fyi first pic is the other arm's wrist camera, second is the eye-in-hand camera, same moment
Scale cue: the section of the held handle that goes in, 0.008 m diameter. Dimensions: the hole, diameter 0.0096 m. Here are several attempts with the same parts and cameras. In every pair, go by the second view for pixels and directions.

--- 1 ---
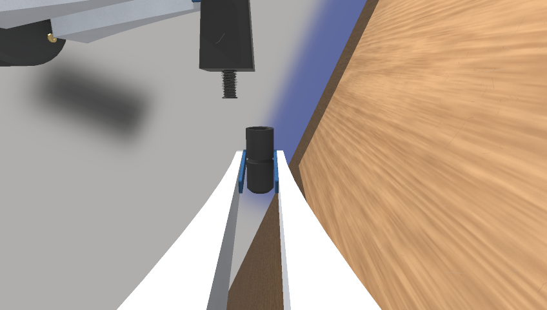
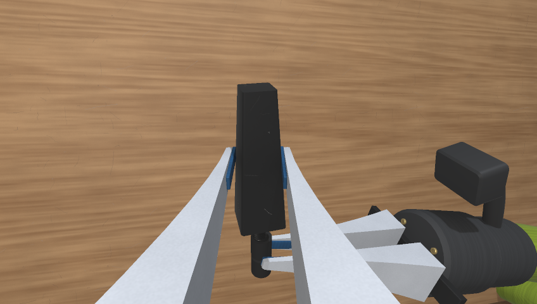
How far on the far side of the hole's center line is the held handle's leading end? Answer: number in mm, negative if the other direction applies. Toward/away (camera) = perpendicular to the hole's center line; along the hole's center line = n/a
-15

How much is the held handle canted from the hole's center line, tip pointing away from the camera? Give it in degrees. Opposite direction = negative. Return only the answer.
0.0

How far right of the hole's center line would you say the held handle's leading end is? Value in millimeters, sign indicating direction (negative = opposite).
-1
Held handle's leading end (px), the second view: (259, 236)

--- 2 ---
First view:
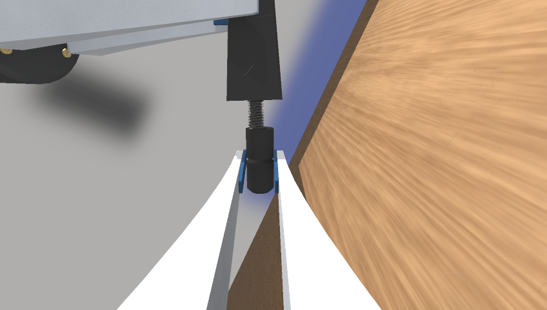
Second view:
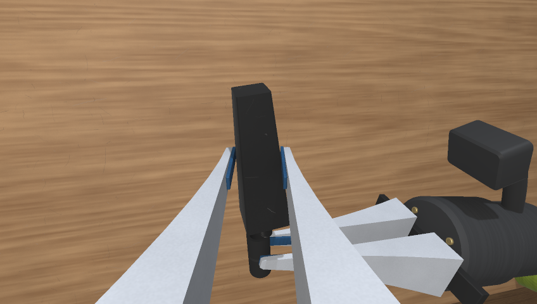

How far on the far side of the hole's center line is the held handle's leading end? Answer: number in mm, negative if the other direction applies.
-1

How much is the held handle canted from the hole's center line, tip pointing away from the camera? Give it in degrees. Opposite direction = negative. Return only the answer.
1.7

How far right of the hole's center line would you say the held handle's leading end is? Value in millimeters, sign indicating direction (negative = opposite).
5
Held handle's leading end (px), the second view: (265, 232)

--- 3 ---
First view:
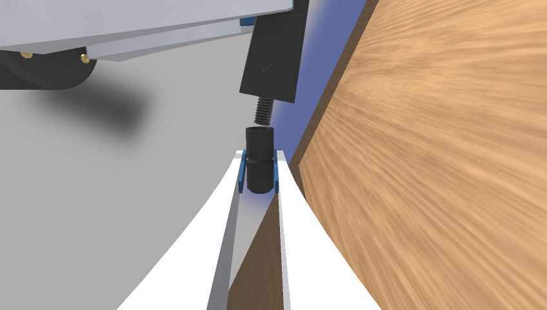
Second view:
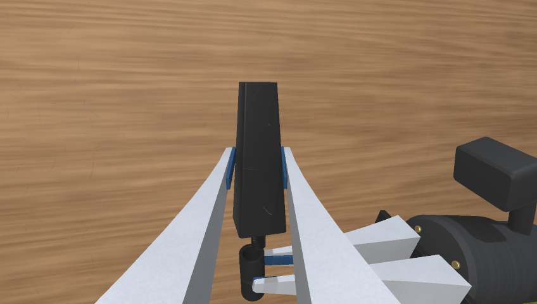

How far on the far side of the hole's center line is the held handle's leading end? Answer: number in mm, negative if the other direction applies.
2

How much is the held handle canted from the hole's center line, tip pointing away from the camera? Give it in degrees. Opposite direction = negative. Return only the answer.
-11.5

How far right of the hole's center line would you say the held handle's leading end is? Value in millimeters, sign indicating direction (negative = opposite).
4
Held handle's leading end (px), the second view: (258, 246)

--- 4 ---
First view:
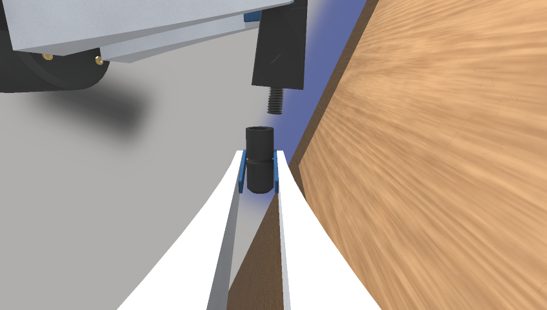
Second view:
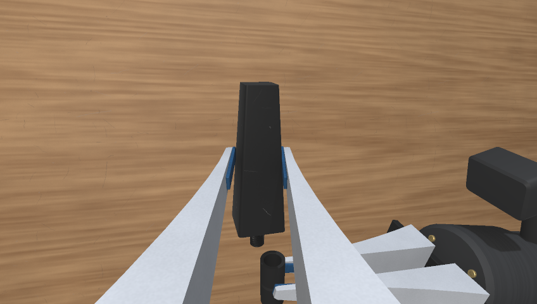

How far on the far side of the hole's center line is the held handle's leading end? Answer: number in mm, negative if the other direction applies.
5

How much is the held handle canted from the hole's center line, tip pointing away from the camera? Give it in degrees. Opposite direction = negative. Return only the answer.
-5.5

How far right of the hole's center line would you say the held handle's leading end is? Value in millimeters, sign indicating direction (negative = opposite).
-9
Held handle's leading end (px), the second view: (257, 243)

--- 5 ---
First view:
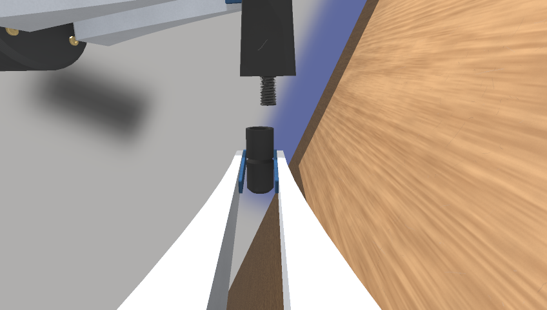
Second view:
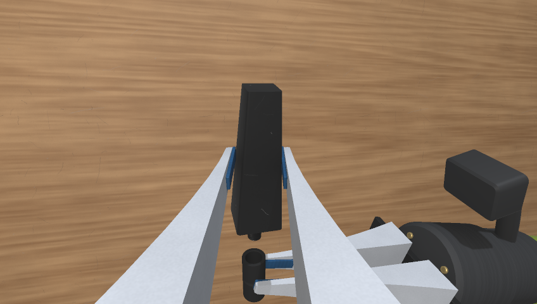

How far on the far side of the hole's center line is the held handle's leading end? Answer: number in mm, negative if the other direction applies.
4

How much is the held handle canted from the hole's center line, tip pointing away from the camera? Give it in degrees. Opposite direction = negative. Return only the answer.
0.0

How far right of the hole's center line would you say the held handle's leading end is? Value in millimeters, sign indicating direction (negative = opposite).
1
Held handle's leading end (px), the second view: (254, 236)
